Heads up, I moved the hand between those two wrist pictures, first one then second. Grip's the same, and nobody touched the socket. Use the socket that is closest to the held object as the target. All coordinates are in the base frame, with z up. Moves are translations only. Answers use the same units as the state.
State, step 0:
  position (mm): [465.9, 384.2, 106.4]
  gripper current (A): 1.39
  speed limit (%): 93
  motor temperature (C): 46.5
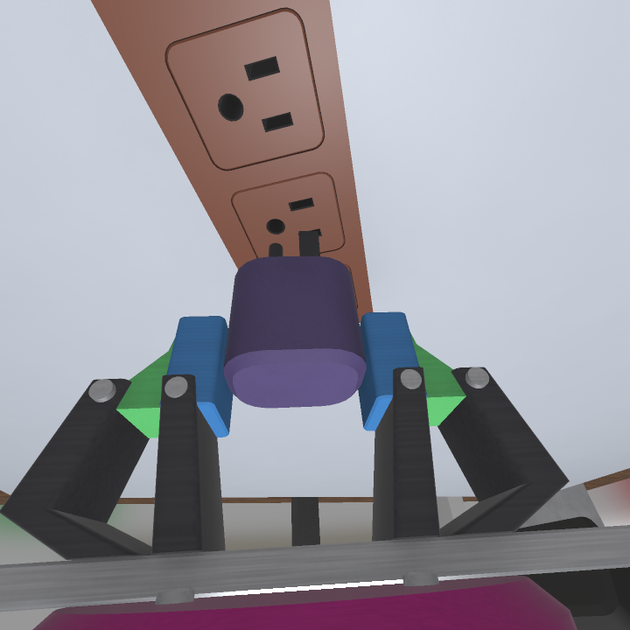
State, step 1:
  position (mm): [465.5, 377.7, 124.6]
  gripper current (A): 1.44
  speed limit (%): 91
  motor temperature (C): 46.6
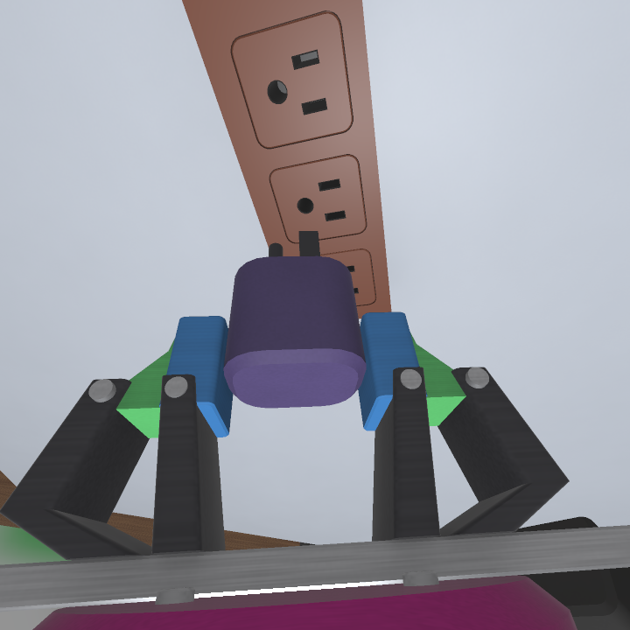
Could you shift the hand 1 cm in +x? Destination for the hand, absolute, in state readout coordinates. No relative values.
[475.5, 377.7, 124.6]
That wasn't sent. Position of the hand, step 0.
[465.9, 384.2, 106.4]
